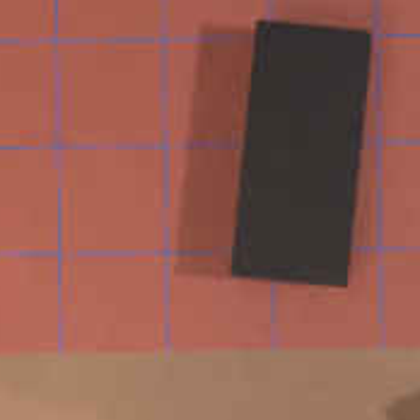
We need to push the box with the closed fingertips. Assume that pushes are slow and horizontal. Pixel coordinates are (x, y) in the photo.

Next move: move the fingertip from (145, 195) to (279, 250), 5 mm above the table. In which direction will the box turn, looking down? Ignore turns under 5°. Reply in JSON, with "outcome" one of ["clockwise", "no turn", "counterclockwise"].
{"outcome": "counterclockwise"}
